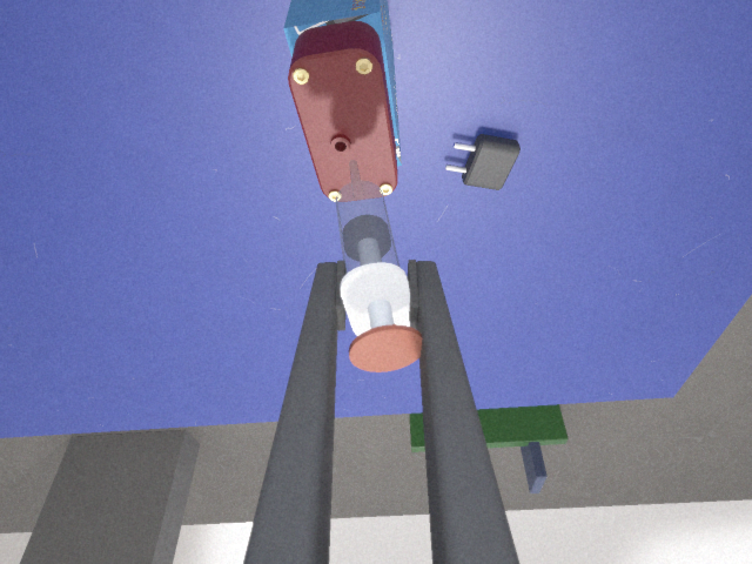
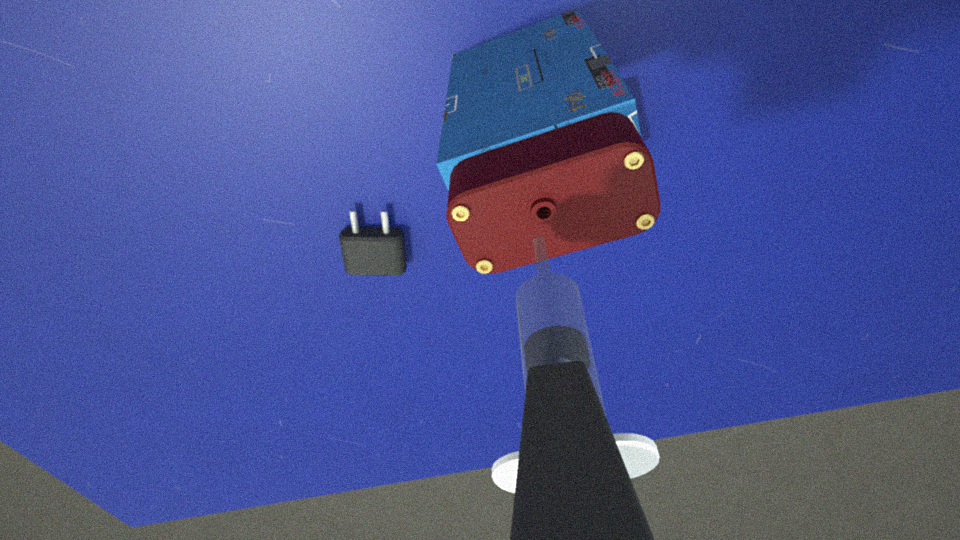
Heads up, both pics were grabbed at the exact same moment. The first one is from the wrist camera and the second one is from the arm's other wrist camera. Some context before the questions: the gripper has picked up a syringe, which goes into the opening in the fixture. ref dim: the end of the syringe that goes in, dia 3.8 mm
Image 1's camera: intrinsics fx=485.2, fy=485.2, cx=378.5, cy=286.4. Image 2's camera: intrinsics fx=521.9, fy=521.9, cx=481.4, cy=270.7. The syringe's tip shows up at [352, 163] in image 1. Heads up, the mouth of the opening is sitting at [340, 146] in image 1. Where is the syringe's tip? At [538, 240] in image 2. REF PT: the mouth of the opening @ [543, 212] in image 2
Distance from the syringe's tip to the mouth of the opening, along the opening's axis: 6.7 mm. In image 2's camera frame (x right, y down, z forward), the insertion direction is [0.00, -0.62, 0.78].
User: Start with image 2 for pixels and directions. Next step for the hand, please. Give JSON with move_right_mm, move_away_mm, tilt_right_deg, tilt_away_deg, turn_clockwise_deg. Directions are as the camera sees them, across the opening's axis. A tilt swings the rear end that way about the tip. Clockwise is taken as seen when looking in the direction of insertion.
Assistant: {"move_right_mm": 2.7, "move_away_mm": -4.7, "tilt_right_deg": 0, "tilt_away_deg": -7, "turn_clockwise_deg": 0}
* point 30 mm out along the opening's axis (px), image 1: [337, 198]
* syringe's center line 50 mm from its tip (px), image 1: [370, 260]
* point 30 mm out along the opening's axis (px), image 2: [555, 276]
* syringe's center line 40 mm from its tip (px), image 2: [556, 352]
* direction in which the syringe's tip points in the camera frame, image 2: [-0.03, -0.71, 0.70]
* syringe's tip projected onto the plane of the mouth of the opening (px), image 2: [536, 227]
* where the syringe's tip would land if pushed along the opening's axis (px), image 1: [353, 152]

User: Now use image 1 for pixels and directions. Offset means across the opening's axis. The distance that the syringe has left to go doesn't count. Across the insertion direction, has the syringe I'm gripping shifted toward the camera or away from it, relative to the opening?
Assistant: It has shifted away from the camera.

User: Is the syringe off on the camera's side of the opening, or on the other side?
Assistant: the other side
